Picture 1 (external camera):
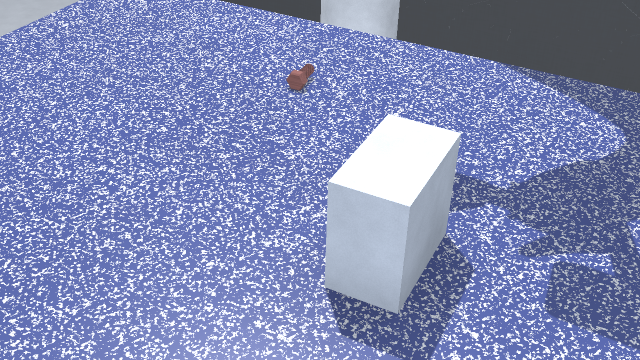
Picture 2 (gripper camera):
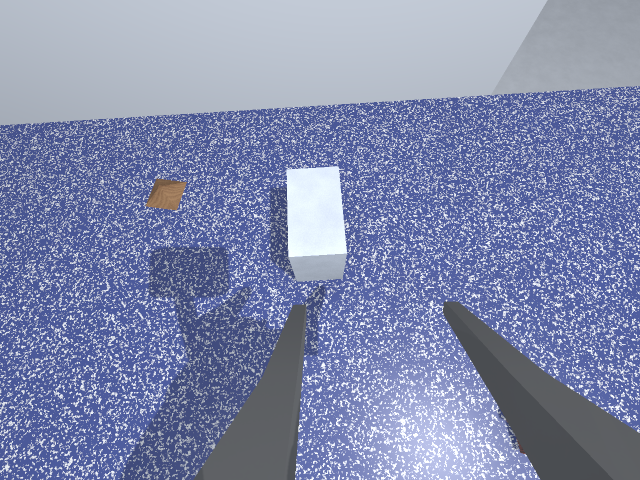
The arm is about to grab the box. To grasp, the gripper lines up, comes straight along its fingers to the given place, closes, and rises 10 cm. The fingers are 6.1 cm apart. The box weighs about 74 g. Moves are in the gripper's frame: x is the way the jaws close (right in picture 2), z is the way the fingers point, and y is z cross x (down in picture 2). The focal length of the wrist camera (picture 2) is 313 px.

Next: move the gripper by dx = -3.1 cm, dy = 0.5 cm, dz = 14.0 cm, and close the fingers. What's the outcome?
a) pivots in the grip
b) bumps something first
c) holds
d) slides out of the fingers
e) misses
c

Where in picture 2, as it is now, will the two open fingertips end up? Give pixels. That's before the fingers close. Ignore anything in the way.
[278, 233] and [347, 231]
